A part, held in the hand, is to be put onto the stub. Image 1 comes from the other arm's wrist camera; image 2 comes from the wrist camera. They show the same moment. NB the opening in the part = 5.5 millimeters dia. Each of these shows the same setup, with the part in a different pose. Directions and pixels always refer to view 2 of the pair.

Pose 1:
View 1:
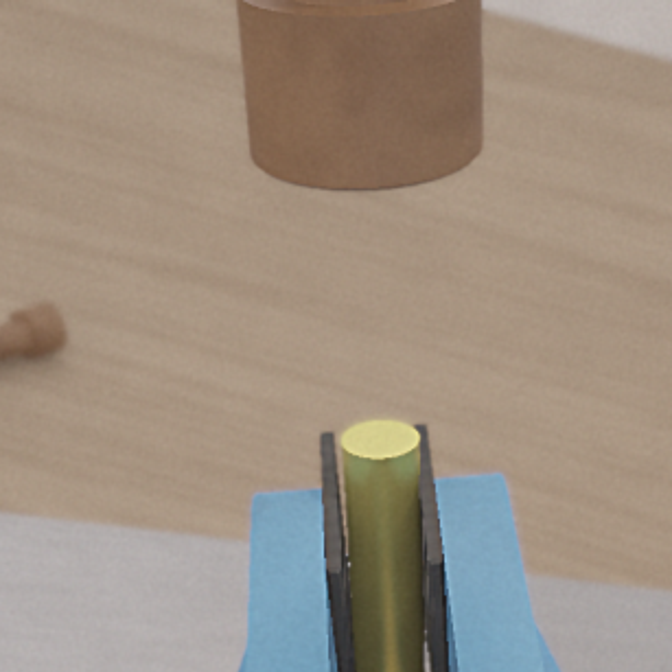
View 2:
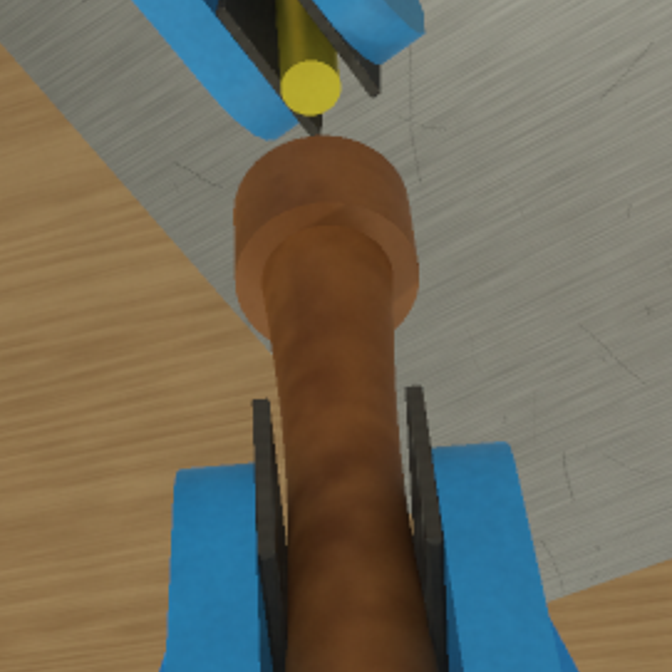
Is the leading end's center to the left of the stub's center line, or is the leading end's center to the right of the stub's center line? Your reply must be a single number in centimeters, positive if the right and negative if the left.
0.00
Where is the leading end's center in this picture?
(321, 211)

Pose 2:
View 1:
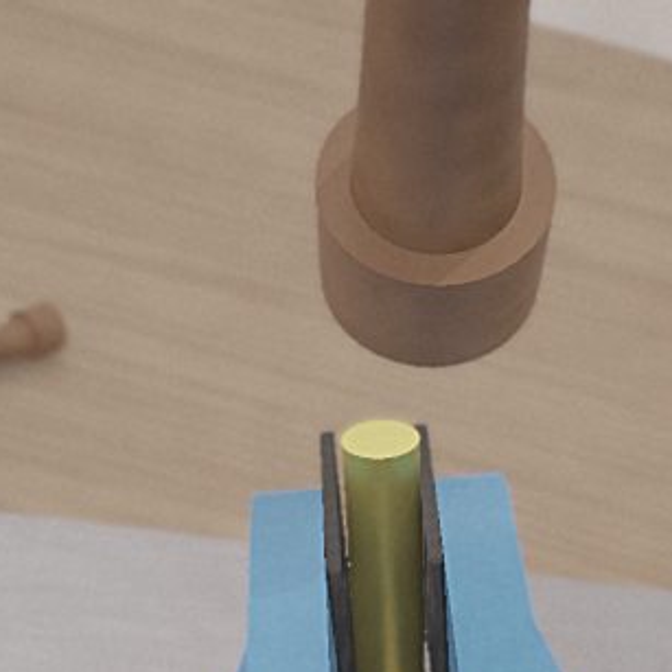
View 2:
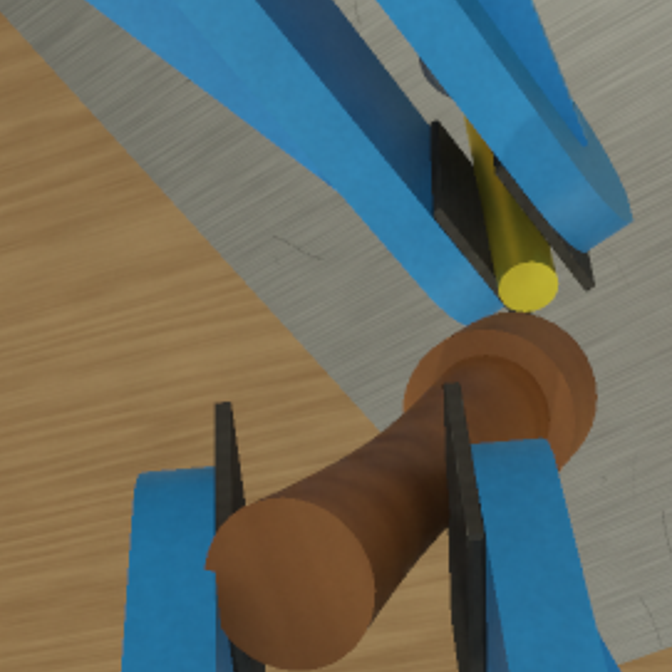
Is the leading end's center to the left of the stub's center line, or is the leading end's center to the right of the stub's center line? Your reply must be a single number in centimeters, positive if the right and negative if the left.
-0.30
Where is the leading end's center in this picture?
(514, 394)

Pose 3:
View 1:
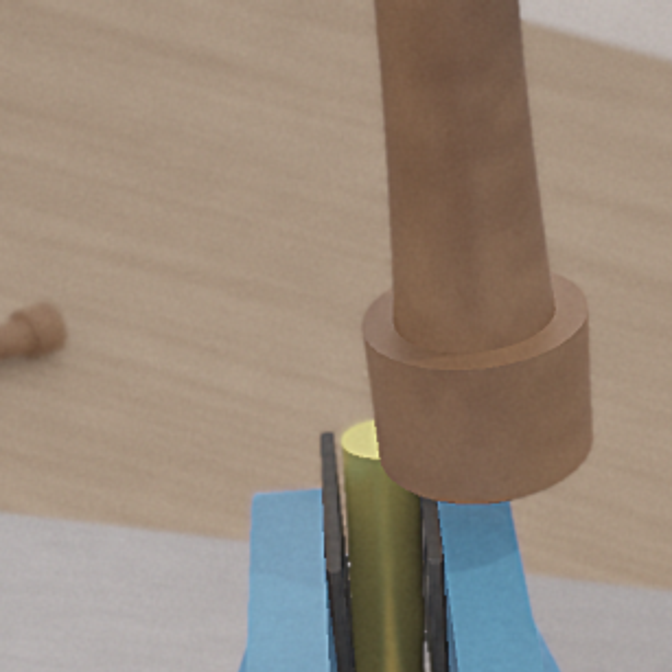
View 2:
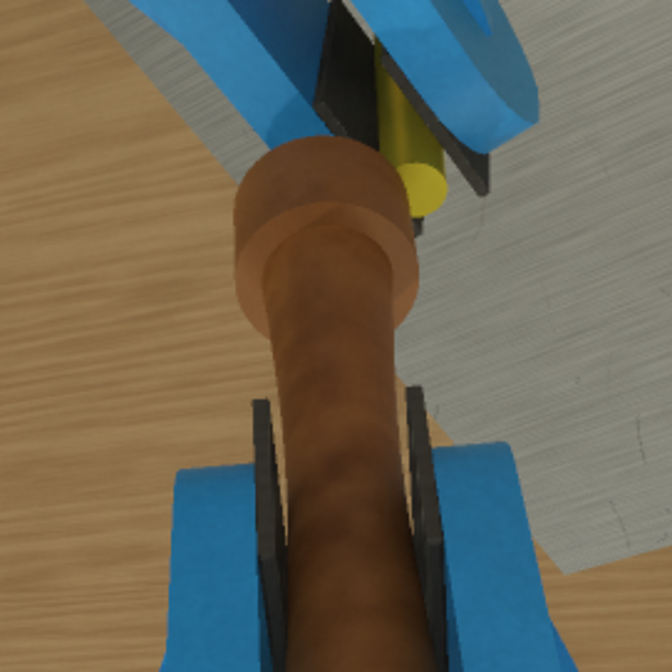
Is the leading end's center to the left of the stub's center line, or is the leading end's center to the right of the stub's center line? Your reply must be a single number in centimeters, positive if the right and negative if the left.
-0.75
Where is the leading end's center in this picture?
(321, 211)

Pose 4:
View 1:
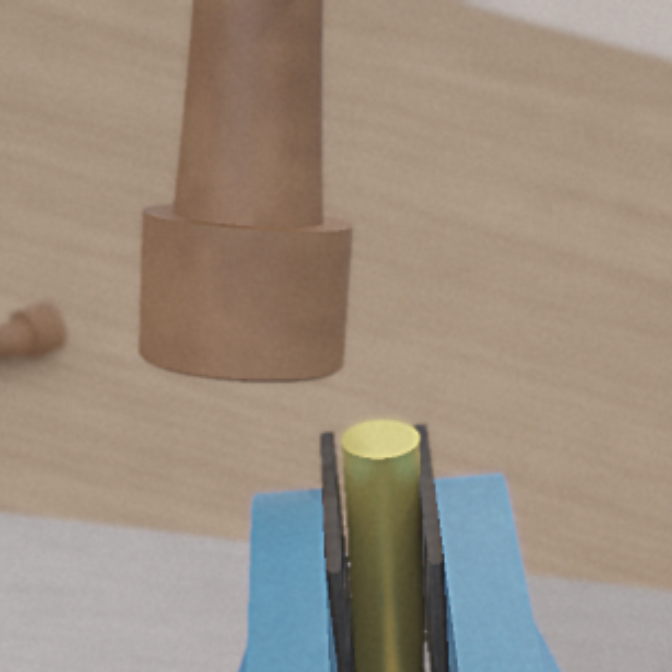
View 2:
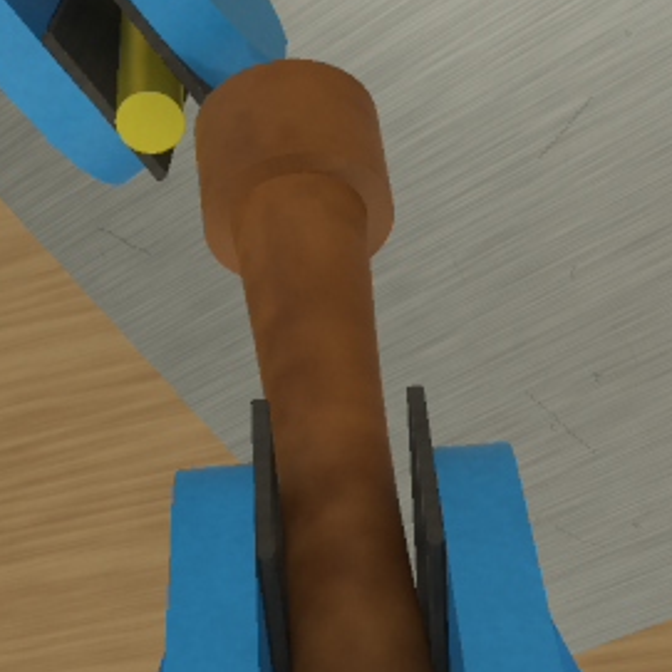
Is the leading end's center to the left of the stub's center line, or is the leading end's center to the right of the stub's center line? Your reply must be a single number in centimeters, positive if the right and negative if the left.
1.04
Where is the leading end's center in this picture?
(286, 127)

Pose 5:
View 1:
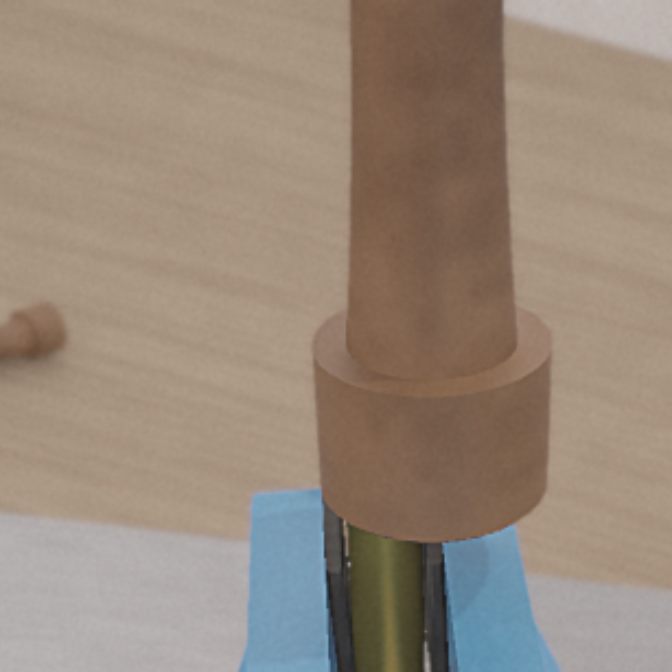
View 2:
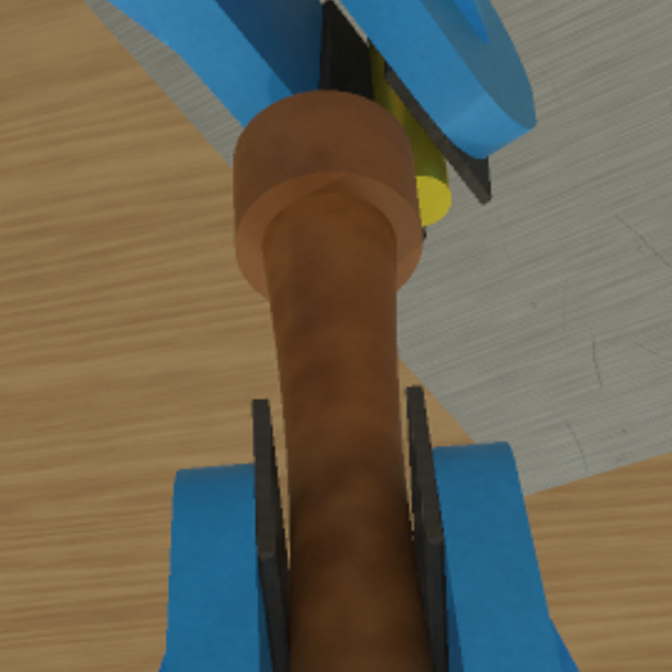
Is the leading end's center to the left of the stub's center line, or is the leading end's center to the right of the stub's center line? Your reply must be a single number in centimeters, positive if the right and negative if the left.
-0.73
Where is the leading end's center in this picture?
(322, 162)
